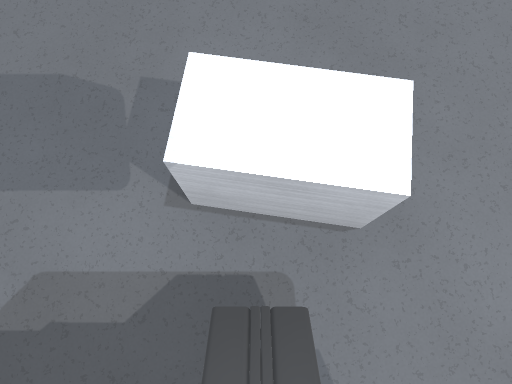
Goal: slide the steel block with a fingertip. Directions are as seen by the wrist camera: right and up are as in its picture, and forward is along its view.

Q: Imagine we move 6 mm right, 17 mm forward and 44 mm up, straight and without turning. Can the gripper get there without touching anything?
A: No.
